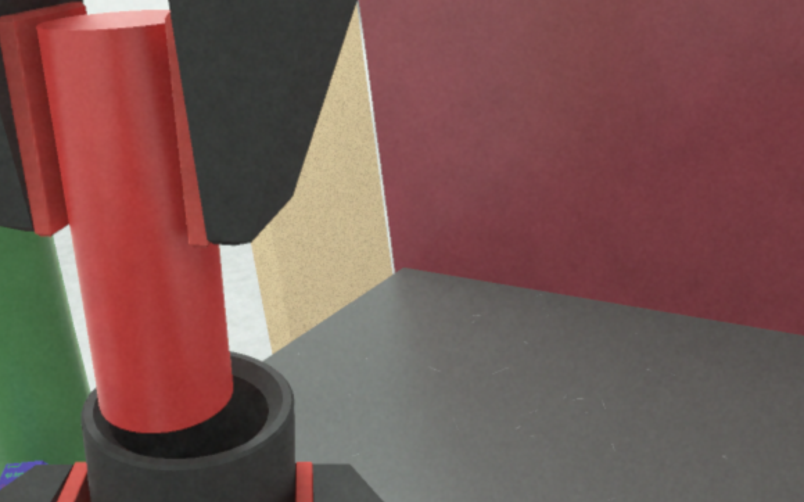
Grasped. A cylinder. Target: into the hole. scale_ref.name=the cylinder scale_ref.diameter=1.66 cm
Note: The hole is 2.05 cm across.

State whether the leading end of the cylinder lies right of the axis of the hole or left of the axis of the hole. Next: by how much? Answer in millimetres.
2.7 mm left

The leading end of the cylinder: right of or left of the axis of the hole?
left
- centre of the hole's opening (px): [188, 399]
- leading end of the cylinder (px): [166, 392]
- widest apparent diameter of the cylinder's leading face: 134 px
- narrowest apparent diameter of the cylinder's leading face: 71 px
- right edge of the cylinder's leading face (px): [232, 383]
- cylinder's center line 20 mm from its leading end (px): [147, 245]
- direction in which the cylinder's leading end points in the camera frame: [0.06, 0.93, 0.36]
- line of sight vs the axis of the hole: 57.1 degrees
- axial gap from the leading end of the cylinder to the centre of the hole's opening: 2.5 mm
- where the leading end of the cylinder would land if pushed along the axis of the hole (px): [168, 409]
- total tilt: 2.4 degrees
